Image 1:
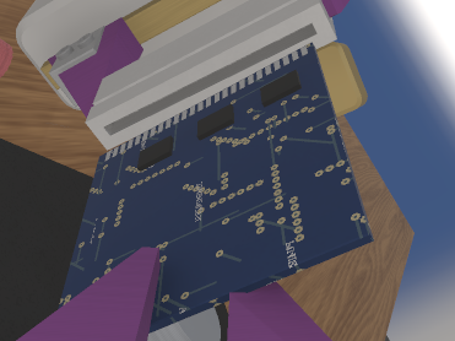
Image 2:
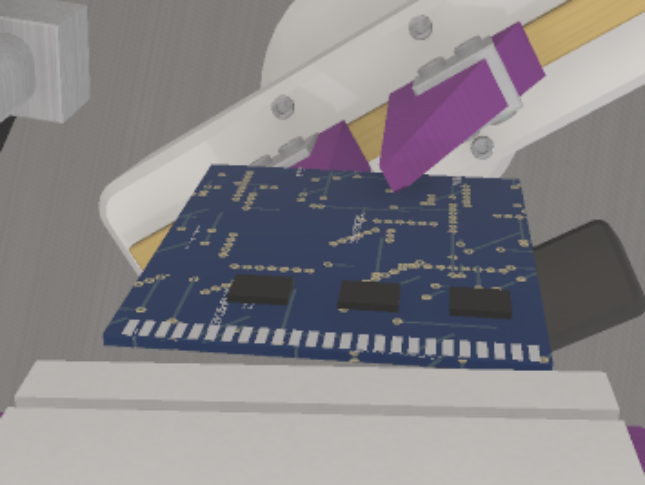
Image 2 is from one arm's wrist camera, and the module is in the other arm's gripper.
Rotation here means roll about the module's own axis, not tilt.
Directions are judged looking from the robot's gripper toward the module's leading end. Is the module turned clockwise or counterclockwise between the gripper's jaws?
counterclockwise
